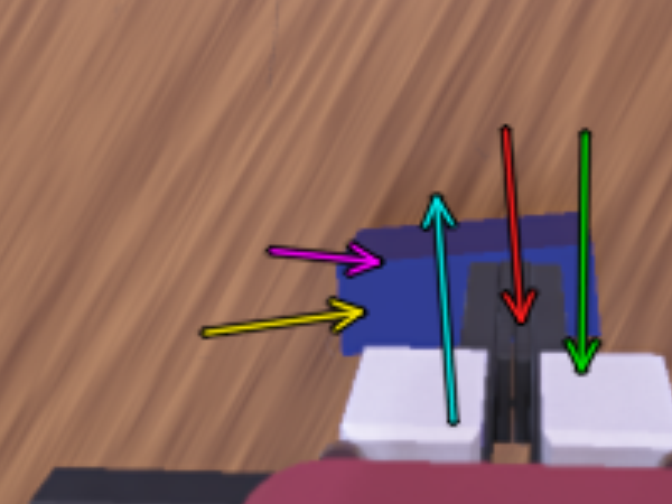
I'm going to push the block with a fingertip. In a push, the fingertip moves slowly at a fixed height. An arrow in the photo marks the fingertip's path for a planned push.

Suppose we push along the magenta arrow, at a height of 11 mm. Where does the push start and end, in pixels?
From [271, 251] to [377, 262]

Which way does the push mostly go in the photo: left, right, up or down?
right

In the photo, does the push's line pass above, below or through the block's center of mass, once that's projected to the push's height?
Through it

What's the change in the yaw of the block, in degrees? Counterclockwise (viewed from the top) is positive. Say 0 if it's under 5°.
0
